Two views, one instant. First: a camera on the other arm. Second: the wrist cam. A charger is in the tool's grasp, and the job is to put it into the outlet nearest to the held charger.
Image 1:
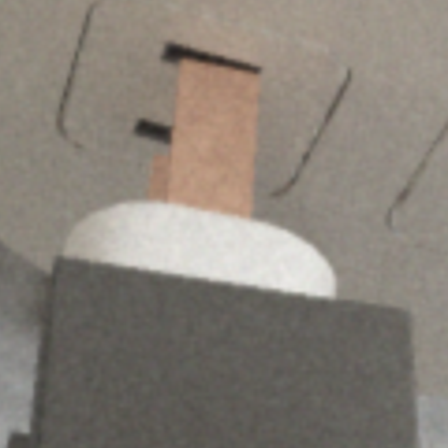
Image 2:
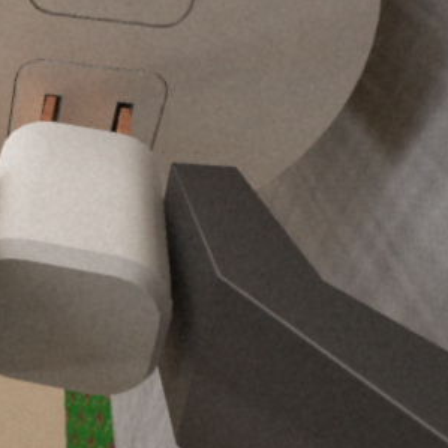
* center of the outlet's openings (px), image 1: (194, 102)
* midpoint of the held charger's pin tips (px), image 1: (203, 117)
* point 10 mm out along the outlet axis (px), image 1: (172, 203)
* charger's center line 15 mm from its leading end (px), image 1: (190, 263)
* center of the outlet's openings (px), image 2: (86, 117)
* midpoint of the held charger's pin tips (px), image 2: (86, 117)
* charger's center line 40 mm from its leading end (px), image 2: (59, 319)
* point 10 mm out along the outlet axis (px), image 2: (90, 155)
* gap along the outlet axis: 1 mm
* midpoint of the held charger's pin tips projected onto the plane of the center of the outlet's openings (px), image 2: (85, 112)
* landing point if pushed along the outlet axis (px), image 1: (206, 104)

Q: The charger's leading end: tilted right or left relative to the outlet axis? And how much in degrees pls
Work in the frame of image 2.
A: right, 7 degrees

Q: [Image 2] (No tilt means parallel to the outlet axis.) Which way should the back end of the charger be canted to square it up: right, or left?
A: It should be canted right.

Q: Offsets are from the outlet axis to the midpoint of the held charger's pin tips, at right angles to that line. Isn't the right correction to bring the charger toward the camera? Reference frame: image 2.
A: No

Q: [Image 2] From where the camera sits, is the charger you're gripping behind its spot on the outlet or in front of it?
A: In front

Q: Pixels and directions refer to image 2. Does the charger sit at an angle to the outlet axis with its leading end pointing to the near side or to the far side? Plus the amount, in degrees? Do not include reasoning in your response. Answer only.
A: far side, 6 degrees

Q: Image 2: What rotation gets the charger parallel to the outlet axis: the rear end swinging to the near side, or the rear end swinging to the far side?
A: far side
